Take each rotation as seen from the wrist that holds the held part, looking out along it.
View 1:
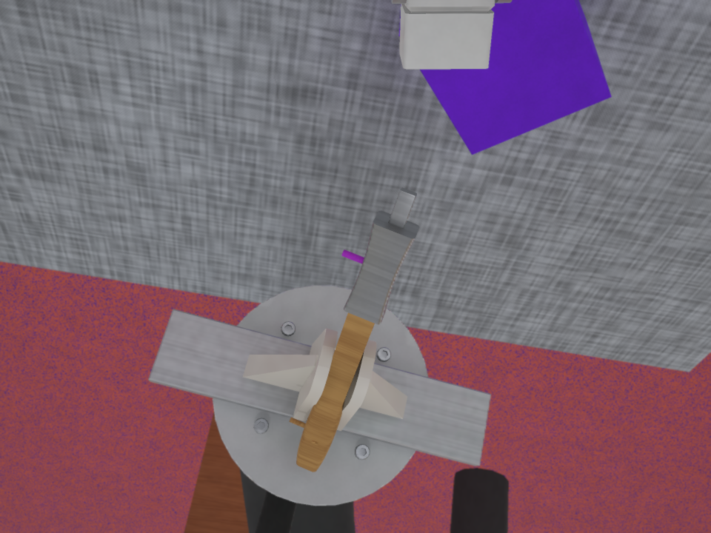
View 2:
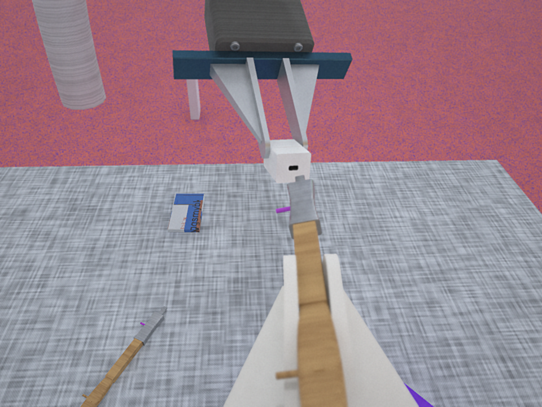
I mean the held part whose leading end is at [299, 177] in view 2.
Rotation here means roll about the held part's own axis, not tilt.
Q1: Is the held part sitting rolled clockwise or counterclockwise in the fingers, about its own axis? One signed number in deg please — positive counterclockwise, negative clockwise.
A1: +10
